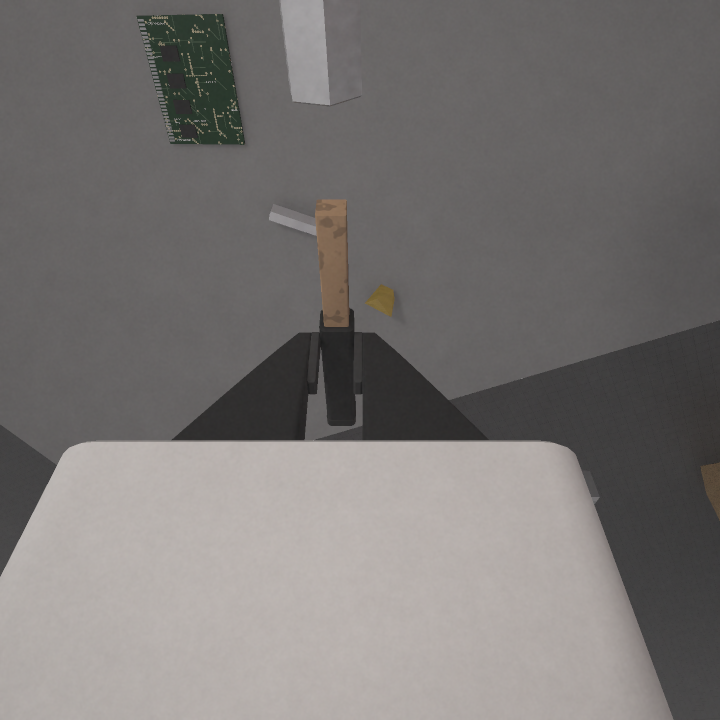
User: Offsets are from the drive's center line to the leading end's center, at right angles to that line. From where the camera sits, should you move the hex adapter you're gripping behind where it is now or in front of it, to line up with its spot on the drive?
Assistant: Behind
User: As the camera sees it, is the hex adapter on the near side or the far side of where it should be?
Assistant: the near side
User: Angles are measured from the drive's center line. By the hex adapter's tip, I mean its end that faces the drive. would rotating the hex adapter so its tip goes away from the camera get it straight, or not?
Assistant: yes
